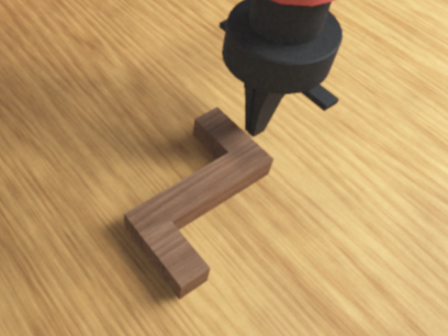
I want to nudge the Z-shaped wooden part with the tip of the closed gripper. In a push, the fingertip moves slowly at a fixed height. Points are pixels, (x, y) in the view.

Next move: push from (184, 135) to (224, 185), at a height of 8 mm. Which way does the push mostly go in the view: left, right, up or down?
down

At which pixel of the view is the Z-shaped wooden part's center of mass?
(200, 192)

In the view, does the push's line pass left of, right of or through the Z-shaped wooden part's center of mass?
Right of it

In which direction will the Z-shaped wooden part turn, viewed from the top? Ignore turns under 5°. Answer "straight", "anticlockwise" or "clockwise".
clockwise
